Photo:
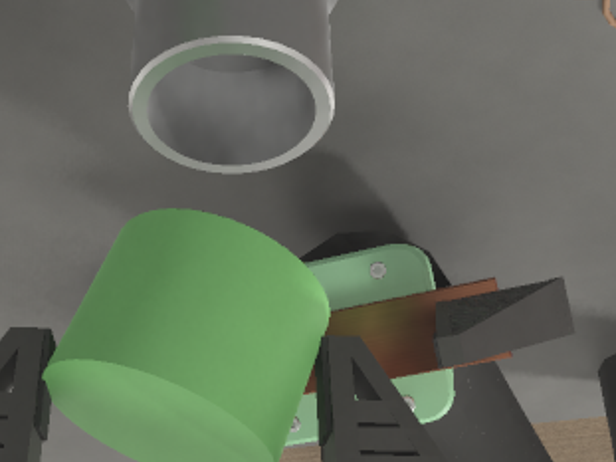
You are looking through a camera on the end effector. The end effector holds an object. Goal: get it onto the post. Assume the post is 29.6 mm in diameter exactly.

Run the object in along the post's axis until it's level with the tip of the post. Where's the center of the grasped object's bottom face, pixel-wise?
[222, 179]
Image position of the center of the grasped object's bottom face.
[221, 283]
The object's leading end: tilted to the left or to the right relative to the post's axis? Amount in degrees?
right, 20°
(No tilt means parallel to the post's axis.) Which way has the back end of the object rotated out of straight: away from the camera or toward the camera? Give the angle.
Toward the camera, 5°
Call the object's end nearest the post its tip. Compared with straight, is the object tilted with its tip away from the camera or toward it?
It's tilted with its tip away from the camera.
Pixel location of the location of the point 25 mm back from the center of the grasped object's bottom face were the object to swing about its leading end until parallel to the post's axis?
[220, 444]
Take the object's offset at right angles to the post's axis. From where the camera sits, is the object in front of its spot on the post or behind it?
behind
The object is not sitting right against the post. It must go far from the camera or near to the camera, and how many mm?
Near to the camera, by 15.8 mm.
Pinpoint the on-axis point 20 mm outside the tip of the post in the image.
[231, 234]
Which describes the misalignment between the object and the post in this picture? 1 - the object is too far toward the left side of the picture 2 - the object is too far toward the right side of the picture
1
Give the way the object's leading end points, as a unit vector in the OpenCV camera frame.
[0.34, -0.80, 0.49]
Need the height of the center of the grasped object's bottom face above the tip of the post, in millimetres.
19.0 mm
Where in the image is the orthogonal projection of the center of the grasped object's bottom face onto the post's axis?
[231, 227]
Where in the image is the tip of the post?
[231, 115]
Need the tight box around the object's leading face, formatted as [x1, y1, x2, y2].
[118, 207, 330, 347]
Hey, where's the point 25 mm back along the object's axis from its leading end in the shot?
[156, 429]
